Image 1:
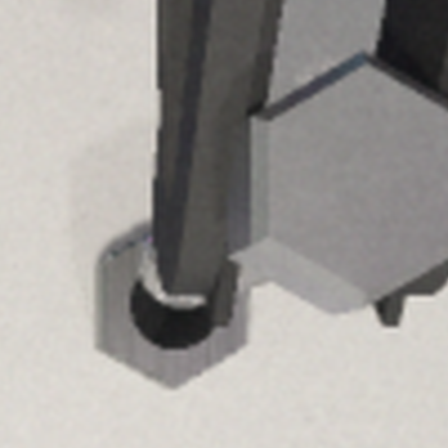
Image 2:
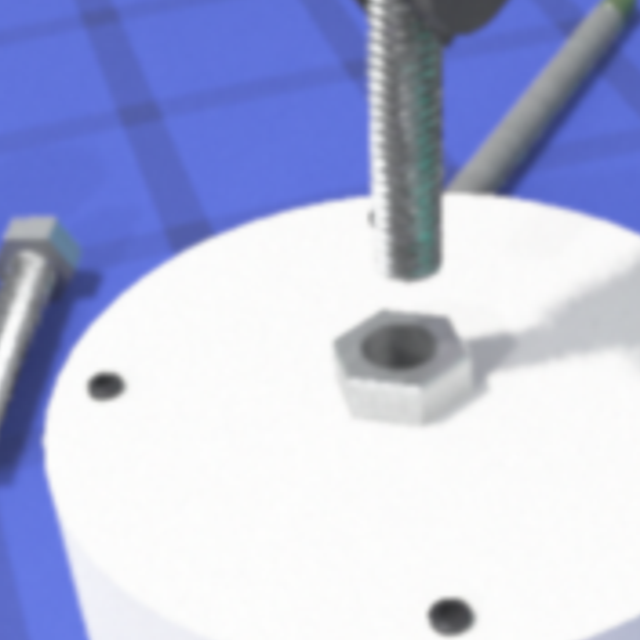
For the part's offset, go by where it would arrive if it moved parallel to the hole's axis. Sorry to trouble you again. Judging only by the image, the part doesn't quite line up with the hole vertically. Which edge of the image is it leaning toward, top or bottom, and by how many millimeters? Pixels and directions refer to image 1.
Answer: Top, 4.0 mm
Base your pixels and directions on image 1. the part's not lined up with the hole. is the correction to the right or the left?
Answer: to the right
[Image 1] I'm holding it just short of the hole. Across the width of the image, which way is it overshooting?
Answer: To the left.
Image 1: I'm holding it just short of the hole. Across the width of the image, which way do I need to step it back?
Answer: To the right.
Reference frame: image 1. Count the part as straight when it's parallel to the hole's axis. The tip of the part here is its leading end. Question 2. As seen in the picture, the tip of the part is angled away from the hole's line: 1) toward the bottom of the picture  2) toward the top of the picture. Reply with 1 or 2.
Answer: 1
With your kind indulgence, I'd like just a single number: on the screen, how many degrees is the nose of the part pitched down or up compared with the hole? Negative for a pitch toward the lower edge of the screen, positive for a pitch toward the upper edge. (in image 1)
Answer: -2°
